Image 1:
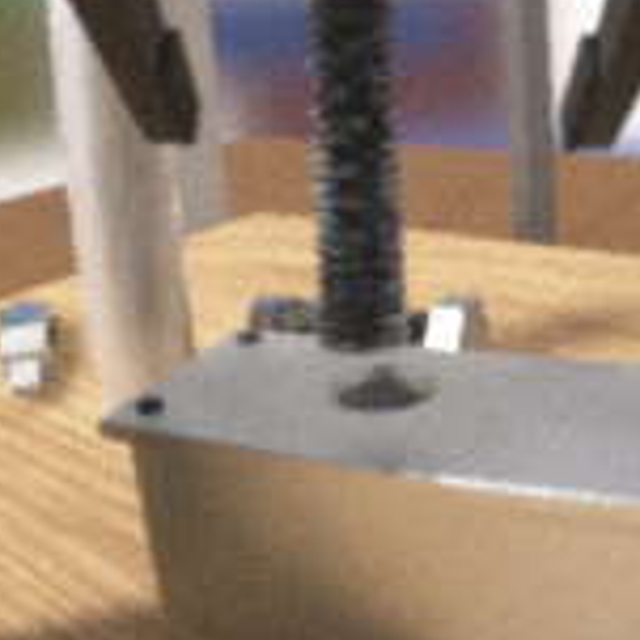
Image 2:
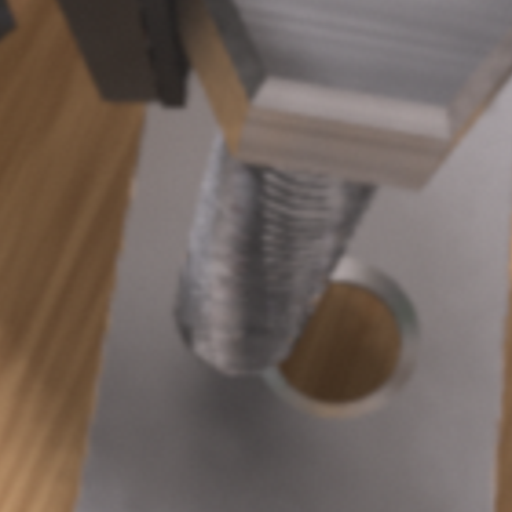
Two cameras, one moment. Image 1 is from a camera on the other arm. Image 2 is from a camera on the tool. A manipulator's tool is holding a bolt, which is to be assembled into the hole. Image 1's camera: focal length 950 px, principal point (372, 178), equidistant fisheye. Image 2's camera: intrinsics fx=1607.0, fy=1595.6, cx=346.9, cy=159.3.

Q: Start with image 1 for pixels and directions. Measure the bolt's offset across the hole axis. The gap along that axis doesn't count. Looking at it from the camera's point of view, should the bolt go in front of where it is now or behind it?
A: behind
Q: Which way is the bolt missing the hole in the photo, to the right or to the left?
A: It's missing it to the left.
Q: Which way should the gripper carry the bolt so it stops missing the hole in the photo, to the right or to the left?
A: It should carry it to the right.
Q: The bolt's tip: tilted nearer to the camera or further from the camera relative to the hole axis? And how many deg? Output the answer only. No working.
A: nearer, 7°
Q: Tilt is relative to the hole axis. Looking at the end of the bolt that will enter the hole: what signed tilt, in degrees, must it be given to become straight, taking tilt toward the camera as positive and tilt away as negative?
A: -7°
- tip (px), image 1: (363, 343)
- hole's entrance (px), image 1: (381, 387)
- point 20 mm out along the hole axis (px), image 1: (371, 250)
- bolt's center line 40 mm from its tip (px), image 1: (351, 26)
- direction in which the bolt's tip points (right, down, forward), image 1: [0.04, 1.00, 0.09]
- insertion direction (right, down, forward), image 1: [0.07, 0.98, 0.20]
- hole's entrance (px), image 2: (337, 336)
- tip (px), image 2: (239, 313)
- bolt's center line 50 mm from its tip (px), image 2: (334, 61)
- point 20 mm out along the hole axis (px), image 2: (349, 265)
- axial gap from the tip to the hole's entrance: 10.3 mm
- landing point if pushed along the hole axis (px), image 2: (239, 347)
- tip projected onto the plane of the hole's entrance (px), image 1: (369, 416)
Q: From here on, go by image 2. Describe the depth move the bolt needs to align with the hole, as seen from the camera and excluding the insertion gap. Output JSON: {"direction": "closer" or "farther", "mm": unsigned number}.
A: {"direction": "farther", "mm": 1.8}
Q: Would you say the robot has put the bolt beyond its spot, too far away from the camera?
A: No
